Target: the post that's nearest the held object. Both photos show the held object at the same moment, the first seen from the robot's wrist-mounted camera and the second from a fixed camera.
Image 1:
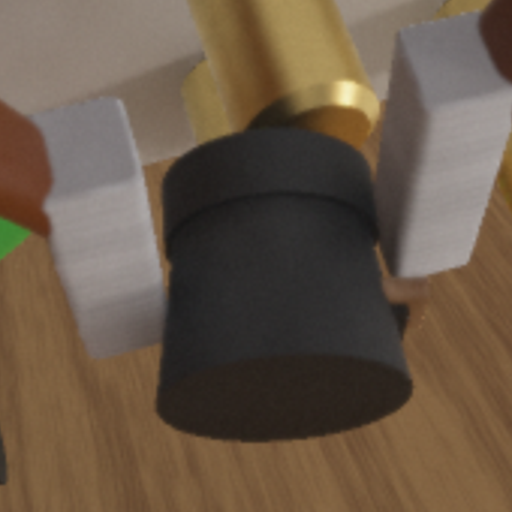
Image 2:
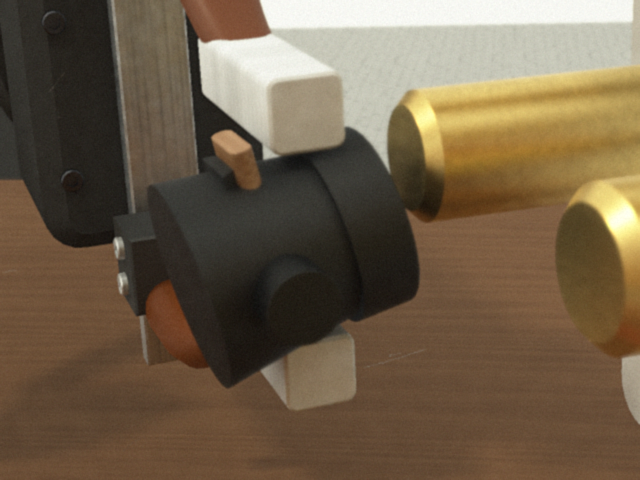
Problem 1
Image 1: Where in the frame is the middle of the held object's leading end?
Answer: (266, 184)

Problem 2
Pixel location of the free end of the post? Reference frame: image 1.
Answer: (314, 142)

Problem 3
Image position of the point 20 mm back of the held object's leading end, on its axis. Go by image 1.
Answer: (278, 324)

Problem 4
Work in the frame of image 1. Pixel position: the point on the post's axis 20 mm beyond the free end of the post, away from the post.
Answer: (363, 268)

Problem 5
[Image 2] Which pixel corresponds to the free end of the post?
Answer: (405, 158)

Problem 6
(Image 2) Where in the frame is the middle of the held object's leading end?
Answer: (377, 213)

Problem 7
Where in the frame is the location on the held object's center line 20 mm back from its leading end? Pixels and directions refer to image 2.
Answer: (253, 261)

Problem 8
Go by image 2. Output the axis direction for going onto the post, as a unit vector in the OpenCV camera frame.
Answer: [0.95, -0.13, 0.28]

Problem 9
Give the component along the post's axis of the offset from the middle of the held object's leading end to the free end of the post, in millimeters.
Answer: 4.5 mm

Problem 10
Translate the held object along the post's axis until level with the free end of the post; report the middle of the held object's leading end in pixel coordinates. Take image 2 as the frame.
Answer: (405, 209)

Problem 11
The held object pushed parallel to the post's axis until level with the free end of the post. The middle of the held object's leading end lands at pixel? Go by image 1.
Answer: (256, 156)

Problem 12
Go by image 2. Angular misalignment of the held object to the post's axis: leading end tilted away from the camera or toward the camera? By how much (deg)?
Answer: toward, 1 degree

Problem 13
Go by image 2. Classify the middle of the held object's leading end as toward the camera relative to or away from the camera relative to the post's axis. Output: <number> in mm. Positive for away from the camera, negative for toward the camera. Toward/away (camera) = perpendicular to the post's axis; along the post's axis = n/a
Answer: 2.8

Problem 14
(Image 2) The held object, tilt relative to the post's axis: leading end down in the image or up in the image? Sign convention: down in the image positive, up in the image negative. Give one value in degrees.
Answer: -13

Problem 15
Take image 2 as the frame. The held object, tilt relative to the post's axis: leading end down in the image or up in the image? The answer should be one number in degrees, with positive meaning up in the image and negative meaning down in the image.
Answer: 13
